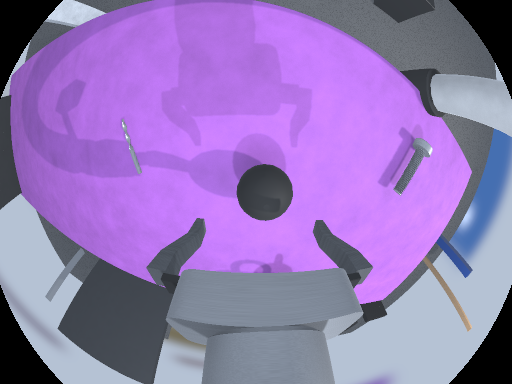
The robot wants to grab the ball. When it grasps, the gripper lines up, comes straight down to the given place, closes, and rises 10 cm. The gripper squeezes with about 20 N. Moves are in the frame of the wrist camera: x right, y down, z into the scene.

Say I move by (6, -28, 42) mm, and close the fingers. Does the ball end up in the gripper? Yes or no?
Yes

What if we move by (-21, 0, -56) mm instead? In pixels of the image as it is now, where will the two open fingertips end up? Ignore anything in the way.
(151, 239) and (312, 246)

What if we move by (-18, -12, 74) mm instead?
(208, 205) and (283, 207)

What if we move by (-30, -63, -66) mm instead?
(132, 137) and (302, 131)

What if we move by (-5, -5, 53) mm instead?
(213, 212) and (296, 214)

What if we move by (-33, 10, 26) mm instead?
(184, 227) and (275, 231)

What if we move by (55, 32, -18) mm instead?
(267, 267) and (368, 257)

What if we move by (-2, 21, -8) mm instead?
(201, 249) and (313, 250)

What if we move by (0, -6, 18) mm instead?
(210, 215) and (308, 217)
